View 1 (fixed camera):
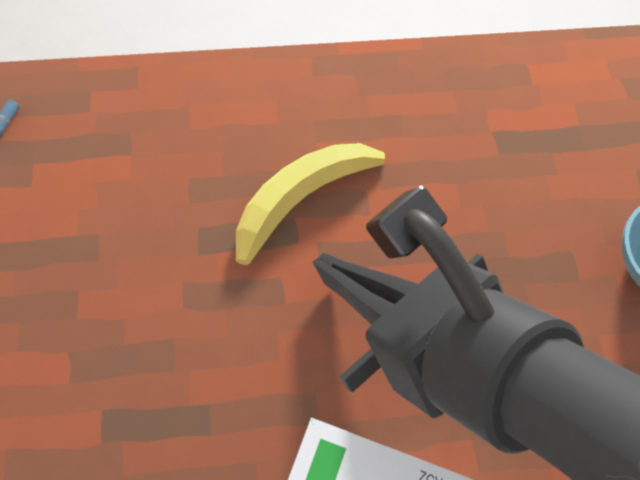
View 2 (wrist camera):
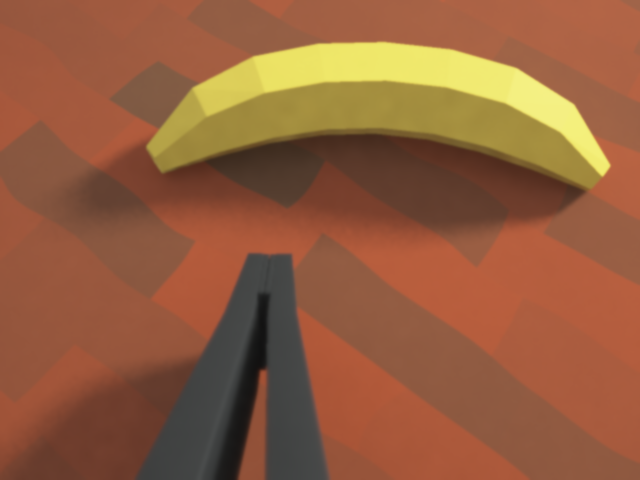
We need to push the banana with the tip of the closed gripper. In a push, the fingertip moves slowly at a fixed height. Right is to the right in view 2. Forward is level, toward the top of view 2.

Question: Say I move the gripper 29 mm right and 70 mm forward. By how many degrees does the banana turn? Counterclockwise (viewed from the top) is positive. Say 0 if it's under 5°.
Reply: -13

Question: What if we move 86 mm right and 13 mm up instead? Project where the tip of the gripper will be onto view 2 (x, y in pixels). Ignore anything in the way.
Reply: (615, 277)
